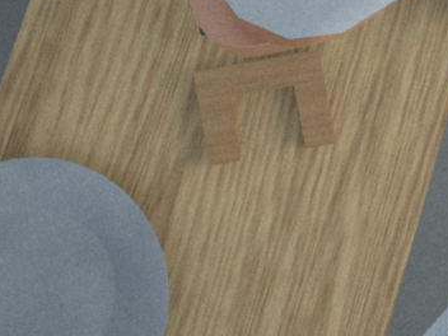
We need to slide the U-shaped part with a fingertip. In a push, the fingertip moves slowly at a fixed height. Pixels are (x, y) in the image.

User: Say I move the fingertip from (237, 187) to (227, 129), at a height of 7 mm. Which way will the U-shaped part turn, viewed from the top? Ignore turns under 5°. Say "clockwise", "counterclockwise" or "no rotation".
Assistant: clockwise
